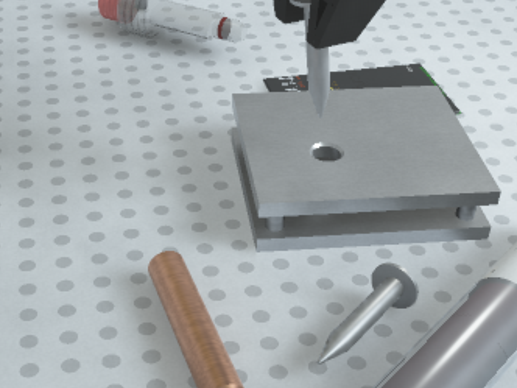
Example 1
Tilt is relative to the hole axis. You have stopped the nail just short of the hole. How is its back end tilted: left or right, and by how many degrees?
Left, 8.0°
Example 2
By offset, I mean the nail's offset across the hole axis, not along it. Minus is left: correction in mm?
3 mm
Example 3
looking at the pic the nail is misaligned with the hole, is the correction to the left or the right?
to the right
